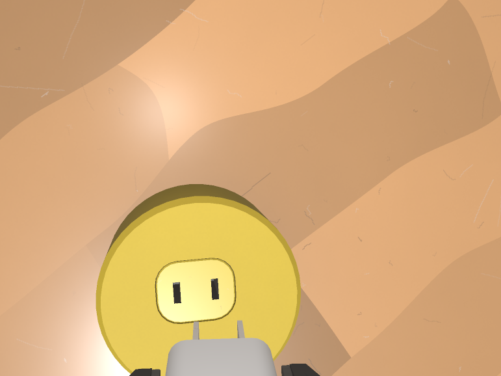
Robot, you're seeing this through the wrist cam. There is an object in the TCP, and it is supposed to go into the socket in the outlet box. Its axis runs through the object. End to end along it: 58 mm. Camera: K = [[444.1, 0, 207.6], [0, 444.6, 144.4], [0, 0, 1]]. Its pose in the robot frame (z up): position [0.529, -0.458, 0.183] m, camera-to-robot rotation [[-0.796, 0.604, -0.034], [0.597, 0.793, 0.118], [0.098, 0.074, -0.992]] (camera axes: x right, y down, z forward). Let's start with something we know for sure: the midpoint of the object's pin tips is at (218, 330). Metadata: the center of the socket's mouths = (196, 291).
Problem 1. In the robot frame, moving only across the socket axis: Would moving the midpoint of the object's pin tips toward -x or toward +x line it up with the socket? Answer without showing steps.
+x

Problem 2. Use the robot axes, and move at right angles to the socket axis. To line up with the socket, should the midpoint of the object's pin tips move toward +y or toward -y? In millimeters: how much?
-y, 6.8 mm

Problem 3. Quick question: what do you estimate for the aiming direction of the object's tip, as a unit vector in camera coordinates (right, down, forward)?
[0.00, -0.11, 0.99]

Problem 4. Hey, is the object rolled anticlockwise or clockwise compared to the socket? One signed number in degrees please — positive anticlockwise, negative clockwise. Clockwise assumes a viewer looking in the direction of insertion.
-2

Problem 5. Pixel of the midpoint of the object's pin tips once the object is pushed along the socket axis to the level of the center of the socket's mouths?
(211, 303)

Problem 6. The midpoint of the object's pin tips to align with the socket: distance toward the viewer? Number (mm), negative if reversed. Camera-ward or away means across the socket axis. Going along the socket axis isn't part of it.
+5.6

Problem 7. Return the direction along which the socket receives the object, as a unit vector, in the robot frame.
[0.00, 0.00, -1.00]

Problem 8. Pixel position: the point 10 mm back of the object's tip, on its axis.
(219, 349)

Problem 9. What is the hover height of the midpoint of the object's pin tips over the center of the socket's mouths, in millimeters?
18.2 mm

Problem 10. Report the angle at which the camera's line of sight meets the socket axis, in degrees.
23°

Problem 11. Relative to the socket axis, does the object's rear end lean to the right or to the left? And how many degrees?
left, 6°

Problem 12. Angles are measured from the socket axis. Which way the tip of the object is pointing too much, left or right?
It points too much to the right.

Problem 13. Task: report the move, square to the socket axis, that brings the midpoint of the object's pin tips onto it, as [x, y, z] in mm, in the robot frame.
[1.4, -6.8, 0.0]
